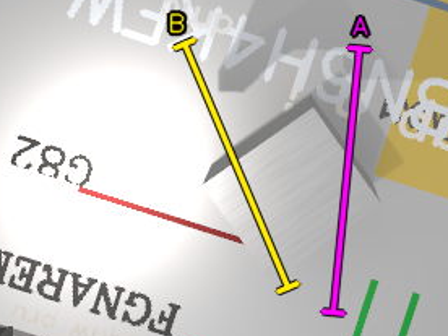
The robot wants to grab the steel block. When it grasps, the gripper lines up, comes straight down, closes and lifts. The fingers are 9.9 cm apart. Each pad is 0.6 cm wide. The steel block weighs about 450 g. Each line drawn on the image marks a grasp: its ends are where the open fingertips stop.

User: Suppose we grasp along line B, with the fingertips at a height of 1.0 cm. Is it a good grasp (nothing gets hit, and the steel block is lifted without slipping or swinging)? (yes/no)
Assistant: yes
